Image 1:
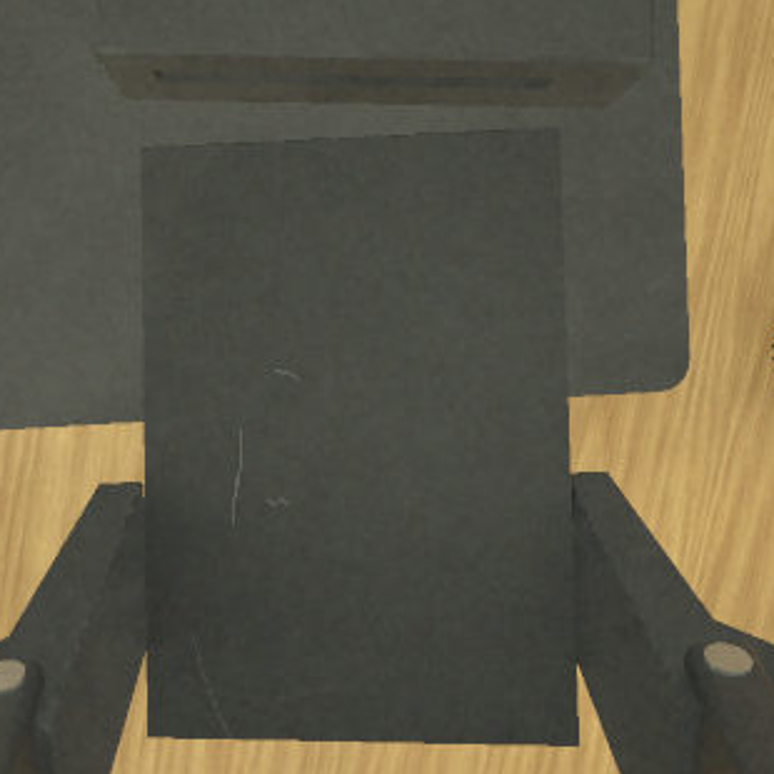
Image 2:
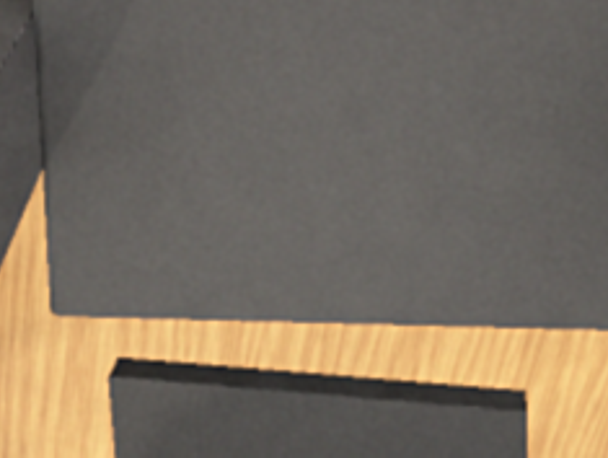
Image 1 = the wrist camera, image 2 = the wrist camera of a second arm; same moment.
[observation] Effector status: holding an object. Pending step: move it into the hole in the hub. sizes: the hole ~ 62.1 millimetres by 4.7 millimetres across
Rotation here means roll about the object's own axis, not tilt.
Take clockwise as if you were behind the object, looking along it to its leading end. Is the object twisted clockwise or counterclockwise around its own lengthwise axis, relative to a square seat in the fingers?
counterclockwise
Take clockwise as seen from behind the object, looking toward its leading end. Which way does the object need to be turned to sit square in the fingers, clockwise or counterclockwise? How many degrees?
clockwise, 7 degrees
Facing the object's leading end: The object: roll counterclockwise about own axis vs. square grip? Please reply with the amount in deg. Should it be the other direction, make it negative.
-7
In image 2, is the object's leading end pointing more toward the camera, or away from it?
toward
